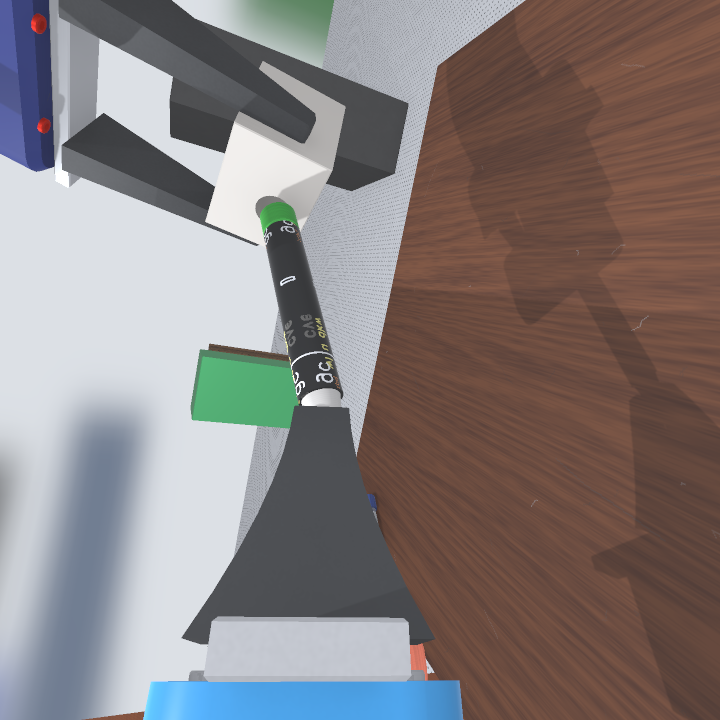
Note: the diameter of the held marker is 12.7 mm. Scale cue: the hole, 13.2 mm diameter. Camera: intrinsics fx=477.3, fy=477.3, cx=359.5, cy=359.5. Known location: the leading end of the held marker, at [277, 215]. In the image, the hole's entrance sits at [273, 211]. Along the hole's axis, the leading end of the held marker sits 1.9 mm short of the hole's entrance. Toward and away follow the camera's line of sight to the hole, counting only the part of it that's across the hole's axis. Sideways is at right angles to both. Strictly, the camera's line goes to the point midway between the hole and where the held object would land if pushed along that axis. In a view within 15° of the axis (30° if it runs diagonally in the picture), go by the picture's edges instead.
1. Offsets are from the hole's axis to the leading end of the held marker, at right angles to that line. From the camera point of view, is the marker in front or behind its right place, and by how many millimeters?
In front, 0.7 mm
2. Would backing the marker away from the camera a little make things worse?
No
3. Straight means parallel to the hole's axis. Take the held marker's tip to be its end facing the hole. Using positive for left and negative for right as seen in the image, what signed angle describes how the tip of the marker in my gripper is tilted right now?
19°
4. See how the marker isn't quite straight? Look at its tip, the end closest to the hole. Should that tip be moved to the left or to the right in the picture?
Right
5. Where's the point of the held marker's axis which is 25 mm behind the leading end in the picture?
[289, 264]
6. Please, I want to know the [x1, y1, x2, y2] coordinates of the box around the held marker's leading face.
[262, 202, 292, 226]
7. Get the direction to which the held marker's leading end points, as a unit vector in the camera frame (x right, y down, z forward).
[-0.25, -0.81, 0.52]
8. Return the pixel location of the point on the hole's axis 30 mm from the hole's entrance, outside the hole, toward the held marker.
[255, 268]
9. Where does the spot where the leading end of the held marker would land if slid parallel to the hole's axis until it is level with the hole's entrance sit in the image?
[278, 211]
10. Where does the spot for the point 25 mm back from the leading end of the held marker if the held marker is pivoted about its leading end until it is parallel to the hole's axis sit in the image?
[263, 262]
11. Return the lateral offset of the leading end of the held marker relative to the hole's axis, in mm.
1.8
